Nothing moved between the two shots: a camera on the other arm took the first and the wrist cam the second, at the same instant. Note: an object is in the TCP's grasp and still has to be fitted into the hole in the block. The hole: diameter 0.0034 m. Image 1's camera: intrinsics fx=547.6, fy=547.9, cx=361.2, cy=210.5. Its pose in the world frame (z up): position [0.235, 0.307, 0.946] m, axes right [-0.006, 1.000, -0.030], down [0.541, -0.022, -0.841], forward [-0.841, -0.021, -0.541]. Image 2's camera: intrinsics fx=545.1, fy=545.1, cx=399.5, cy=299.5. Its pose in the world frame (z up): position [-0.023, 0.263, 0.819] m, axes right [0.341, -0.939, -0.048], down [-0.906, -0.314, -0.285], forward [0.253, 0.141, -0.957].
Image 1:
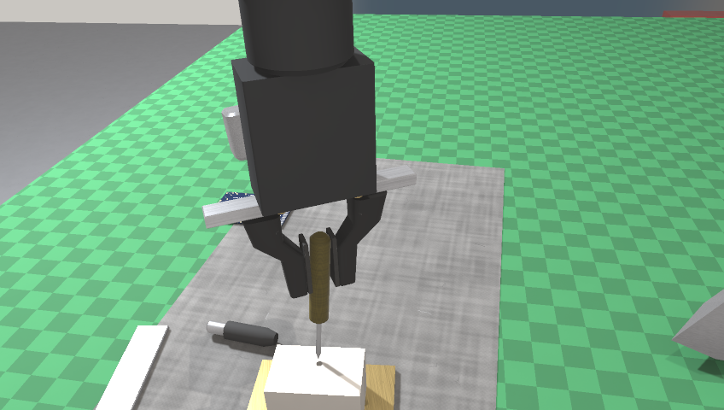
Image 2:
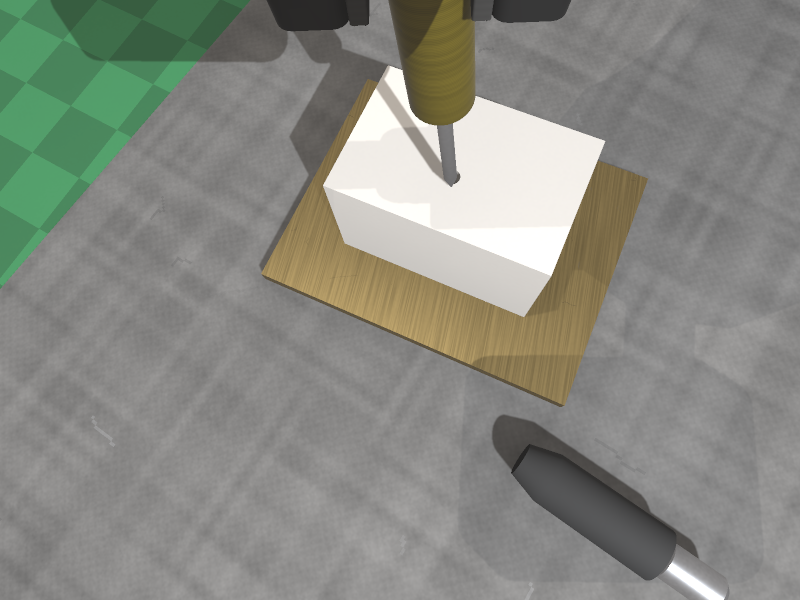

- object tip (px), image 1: [318, 358]
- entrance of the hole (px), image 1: [319, 363]
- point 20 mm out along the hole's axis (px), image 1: [316, 337]
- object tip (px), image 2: [451, 186]
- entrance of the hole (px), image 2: [452, 176]
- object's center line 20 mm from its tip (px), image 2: [445, 130]
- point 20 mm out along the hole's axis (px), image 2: [457, 117]
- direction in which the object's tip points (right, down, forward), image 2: [0.14, 0.27, 0.95]
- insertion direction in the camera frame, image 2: [0.05, 0.29, 0.96]
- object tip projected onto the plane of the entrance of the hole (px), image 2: [451, 188]
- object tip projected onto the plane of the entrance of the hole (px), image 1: [318, 359]

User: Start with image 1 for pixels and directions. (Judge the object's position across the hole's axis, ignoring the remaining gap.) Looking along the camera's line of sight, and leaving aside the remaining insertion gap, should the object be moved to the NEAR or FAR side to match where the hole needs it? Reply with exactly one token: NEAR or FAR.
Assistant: NEAR

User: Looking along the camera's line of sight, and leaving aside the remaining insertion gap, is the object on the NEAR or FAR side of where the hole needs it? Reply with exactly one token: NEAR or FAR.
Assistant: FAR

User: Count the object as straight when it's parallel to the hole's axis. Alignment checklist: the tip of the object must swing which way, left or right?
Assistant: right

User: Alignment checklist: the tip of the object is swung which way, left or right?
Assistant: left

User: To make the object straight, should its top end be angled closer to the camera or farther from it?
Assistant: It should be angled closer to the camera.

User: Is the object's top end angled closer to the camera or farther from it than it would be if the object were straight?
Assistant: It's angled farther from the camera.

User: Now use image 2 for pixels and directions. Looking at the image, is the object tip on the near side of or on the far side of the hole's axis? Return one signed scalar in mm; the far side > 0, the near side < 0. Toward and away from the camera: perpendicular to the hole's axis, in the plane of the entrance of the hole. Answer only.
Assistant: -2.8
